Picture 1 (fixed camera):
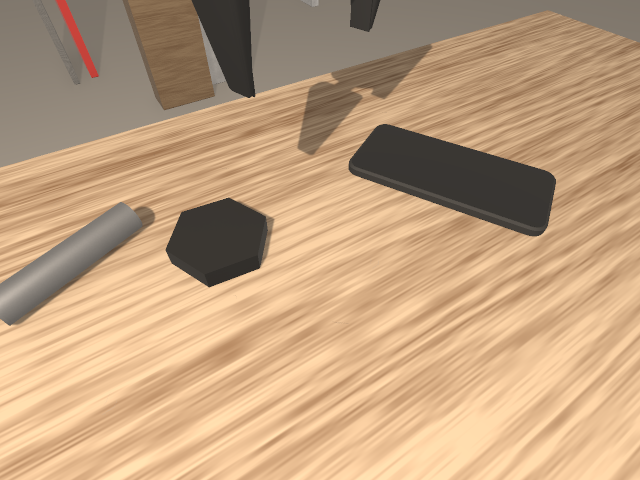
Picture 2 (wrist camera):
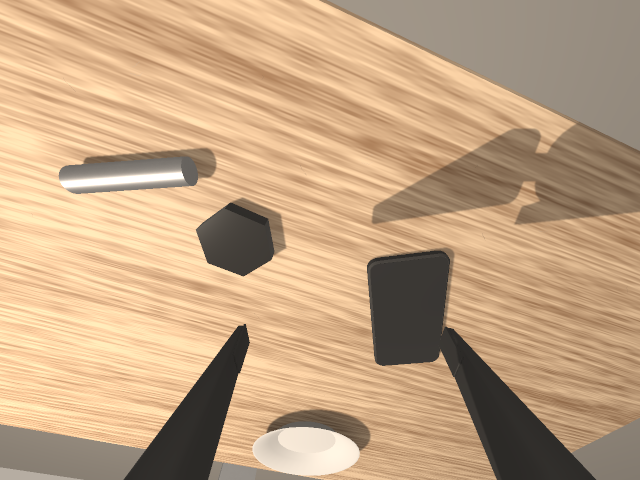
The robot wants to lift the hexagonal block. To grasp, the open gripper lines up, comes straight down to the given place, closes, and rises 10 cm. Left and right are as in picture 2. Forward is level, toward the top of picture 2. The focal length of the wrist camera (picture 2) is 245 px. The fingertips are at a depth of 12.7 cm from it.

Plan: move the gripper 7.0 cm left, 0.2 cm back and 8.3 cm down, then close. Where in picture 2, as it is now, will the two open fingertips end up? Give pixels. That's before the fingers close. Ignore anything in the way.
[191, 250] and [312, 251]

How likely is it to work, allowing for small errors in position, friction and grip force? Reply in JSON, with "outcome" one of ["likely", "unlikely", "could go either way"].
{"outcome": "likely"}
